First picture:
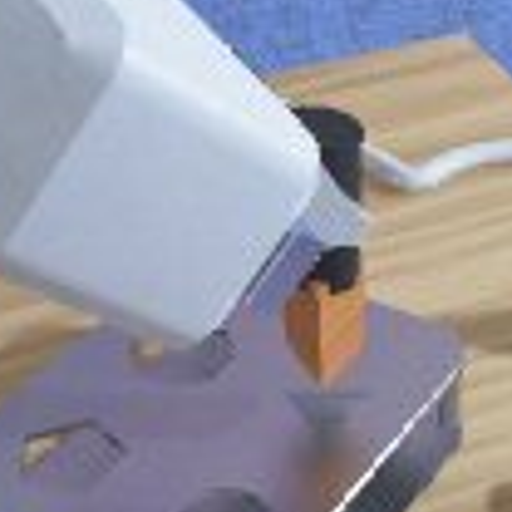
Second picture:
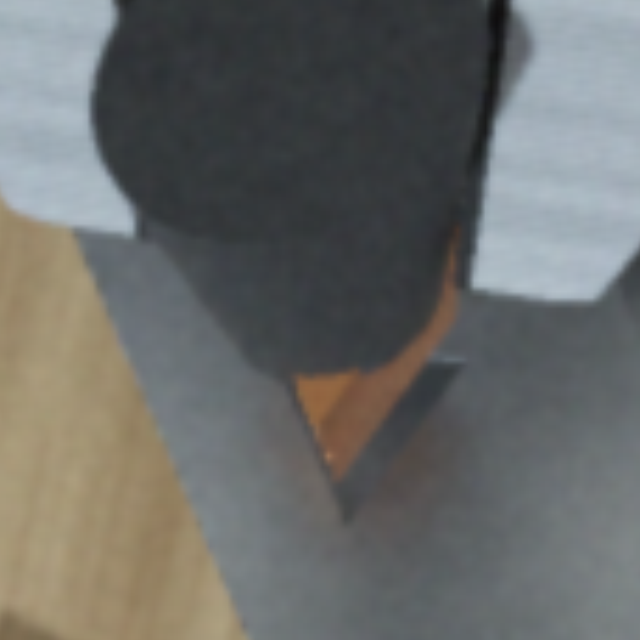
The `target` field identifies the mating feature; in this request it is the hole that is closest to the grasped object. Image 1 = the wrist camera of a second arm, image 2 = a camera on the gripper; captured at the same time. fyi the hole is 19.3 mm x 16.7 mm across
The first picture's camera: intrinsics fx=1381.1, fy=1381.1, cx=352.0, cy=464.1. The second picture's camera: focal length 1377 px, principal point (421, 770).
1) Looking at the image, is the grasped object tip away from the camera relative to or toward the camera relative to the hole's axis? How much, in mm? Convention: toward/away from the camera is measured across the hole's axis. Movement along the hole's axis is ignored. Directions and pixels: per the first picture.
0 mm
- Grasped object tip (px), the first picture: (324, 368)
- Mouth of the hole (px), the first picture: (326, 408)
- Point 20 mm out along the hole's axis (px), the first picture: (323, 333)
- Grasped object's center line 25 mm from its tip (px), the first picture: (320, 269)
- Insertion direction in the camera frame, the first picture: [0.02, 0.73, 0.69]
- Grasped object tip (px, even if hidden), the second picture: (352, 377)
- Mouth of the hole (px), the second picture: (359, 406)
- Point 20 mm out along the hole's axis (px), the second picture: (348, 351)
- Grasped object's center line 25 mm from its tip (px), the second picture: (334, 288)
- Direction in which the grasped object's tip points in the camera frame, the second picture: [0.00, -0.04, 1.00]
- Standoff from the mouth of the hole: 11 mm
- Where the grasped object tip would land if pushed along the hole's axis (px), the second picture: (358, 405)
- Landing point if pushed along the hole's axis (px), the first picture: (326, 408)
